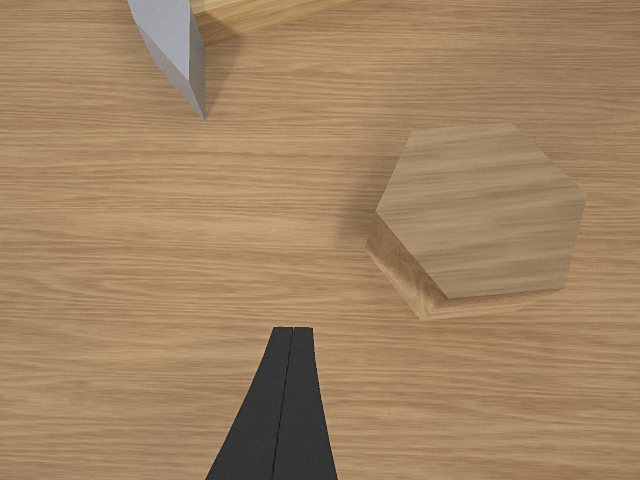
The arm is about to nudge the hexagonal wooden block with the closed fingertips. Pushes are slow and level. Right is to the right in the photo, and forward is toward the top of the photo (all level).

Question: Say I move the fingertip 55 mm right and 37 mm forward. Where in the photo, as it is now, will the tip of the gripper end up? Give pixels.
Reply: [434, 242]

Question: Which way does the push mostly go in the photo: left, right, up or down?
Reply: right

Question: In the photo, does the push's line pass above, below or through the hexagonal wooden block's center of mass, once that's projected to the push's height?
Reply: Through it

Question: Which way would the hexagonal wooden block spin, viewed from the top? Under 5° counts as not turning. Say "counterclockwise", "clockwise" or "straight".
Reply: straight

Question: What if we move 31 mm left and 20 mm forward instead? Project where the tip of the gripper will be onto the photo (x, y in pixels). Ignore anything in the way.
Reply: [213, 283]

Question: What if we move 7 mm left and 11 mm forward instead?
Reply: [275, 306]

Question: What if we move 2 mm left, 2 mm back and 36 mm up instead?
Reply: [278, 324]
